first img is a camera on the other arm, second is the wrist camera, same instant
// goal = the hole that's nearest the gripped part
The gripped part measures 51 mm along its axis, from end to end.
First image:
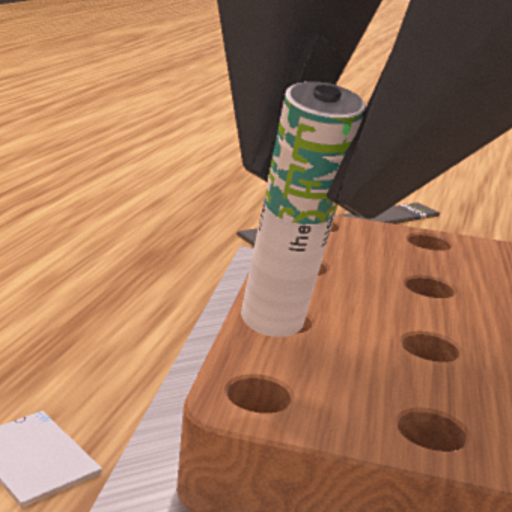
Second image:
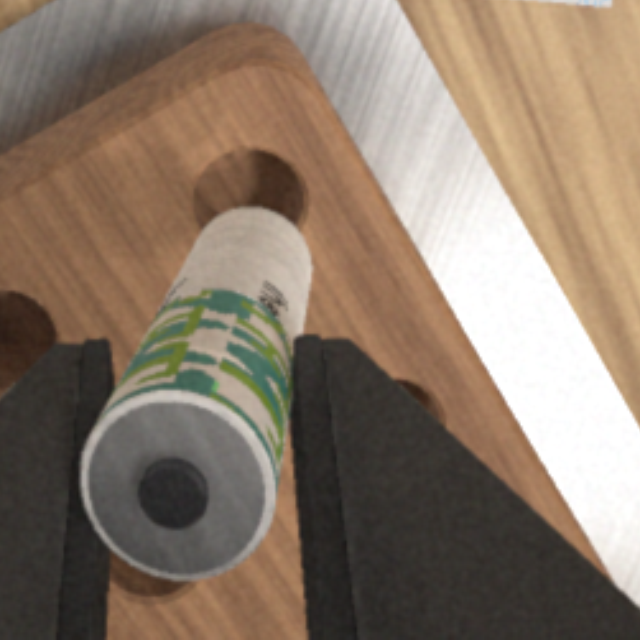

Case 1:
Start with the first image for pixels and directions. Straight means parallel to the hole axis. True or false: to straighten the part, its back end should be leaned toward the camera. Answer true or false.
false
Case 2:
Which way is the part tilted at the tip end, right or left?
Left
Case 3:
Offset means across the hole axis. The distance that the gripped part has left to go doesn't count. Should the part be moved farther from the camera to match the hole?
Yes
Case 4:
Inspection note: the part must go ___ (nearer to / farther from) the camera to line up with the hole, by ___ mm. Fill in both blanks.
Farther from, 0.7 mm
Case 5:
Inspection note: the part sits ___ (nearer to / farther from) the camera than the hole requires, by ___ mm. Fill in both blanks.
Nearer to, 0.7 mm
